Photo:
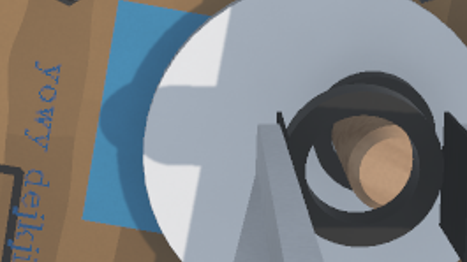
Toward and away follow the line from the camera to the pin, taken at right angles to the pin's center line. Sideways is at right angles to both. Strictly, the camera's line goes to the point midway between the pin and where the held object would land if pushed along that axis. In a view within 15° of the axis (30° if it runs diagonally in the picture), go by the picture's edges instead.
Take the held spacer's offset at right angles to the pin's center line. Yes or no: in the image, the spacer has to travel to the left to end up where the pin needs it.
No
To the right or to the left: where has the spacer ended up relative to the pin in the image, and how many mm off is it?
To the left, 5.0 mm
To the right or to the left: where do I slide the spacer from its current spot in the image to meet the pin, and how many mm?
To the right, 5.0 mm
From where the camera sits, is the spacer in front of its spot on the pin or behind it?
in front
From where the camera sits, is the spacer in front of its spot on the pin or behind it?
in front
